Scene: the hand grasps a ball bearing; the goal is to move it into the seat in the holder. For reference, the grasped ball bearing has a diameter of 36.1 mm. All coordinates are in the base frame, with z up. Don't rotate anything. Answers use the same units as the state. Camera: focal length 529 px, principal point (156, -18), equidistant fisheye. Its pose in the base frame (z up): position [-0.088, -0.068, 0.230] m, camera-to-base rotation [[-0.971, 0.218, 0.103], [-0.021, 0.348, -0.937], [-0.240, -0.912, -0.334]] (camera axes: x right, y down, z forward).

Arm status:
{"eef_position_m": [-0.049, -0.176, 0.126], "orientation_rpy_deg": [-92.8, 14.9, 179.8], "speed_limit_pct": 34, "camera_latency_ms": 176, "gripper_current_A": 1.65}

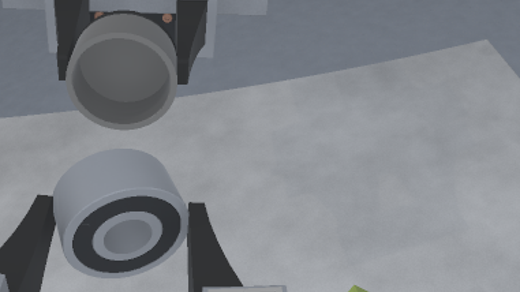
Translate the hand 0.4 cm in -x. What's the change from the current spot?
[-0.004, 0.000, 0.000]
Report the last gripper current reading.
1.65 A
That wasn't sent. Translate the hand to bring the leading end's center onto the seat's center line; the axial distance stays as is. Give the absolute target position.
[-0.050, -0.176, 0.135]
